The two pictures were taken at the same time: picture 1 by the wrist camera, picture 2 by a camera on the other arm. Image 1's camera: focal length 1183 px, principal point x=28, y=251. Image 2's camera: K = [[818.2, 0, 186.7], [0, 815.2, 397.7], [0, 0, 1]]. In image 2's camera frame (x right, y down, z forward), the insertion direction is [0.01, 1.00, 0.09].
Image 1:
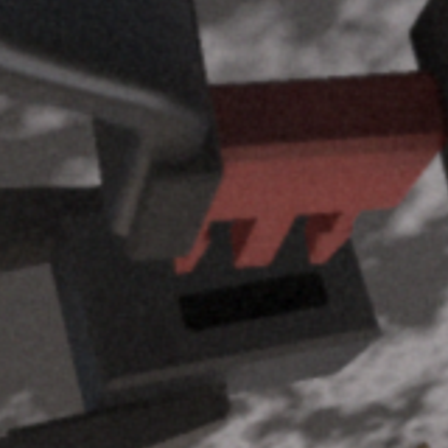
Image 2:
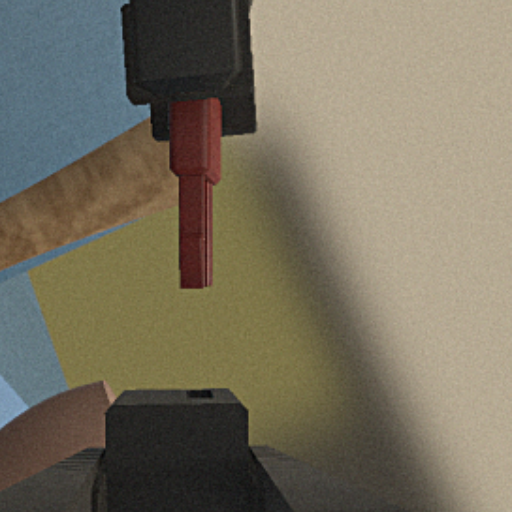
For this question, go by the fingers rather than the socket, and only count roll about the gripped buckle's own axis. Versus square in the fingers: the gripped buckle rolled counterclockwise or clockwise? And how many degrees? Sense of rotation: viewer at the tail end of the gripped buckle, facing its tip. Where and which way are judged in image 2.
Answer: Clockwise, 2°
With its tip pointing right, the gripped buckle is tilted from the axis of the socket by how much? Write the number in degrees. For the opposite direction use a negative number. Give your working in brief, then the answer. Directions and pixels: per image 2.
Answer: Tip at x=196, y=287
30 mm back along its center line: x=196, y=123
If it were straight, that would be at x=194, y=125
The difference has a component of 1.6 px right
At about 5.4 px/mm, that's 1.6 / 5.4 = 0.3 mm
Its tail end leans asin(0.3 / 30) = 1° that way, so its tip points left
Answer: -1
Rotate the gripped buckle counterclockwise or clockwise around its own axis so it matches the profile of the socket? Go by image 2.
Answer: Counterclockwise
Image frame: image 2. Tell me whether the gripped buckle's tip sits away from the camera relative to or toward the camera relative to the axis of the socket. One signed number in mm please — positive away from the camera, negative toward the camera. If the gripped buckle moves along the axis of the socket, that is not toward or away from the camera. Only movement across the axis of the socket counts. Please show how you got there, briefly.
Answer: Image 2: tip at x=196, y=287, socket at x=199, y=394
Image 1: tip at x=248, y=249, socket at x=253, y=300
Let g be the gap along the axis, d the offset away from image 2's camera, and s the offset to the right in image 2
s ≈ -0.3 mm
In image 2 it looks 20.4 mm out along the axis: 1.0 g + 0.08 d = 20.4
In image 1 it looks 4.3 mm out along the axis: 0.38 g + 0.7 d - 0.61 s = 4.3
Solving: g = 20.8 mm, d = -5.4 mm
Answer: -5.4
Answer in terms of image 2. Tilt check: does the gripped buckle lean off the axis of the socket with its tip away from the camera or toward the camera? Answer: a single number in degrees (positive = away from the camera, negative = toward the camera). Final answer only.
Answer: 4
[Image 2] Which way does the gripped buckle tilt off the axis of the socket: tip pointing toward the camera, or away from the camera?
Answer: Away
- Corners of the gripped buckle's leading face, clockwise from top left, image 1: x=171, y=236, x=320, y=225, x=326, y=262, x=175, y=272
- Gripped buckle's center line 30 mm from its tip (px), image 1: x=301, y=139
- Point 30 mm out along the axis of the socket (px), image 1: x=319, y=214
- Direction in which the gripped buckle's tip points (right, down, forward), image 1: [0.02, 0.32, 0.95]
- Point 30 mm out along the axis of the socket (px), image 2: x=198, y=241
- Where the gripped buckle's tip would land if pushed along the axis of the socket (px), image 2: x=198, y=396
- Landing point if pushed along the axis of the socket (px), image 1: x=211, y=304
